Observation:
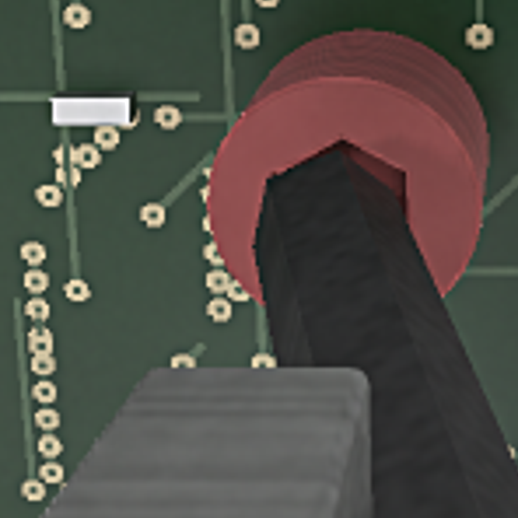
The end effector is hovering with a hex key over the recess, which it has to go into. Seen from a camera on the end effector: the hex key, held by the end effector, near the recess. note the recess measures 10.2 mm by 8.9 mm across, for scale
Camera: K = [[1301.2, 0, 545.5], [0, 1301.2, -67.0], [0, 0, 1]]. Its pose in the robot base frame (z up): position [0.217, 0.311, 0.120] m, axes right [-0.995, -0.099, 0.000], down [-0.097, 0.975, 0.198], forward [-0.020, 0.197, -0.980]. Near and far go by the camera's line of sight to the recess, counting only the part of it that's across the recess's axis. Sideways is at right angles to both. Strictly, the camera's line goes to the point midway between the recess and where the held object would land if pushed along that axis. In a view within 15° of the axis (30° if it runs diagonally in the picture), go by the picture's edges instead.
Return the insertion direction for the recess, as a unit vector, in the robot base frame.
[0.00, 0.00, -1.00]
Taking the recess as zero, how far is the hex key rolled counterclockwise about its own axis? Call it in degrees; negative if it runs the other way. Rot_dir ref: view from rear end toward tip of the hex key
-14
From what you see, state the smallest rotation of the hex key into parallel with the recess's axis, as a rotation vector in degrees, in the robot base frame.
[2, 18, 0]
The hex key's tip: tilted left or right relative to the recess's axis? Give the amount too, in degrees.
18° left
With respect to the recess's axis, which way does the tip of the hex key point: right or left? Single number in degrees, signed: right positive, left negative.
-18
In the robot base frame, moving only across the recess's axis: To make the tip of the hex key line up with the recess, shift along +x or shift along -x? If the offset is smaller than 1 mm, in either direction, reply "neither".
neither
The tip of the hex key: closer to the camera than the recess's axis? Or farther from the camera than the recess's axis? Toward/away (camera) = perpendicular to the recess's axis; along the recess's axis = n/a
closer
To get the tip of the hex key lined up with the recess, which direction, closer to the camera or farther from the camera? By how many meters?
0.0029 m farther
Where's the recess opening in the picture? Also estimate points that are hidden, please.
(343, 209)
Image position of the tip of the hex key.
(322, 213)
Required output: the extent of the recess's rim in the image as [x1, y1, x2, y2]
[279, 145, 406, 273]
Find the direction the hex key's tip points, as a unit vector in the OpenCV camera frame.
[-0.30, -0.25, 0.92]
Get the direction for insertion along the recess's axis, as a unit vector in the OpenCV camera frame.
[0.00, -0.20, 0.98]
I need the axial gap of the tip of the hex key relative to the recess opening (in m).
0.0080
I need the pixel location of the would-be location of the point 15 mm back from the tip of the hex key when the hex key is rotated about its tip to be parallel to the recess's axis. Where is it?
(274, 330)
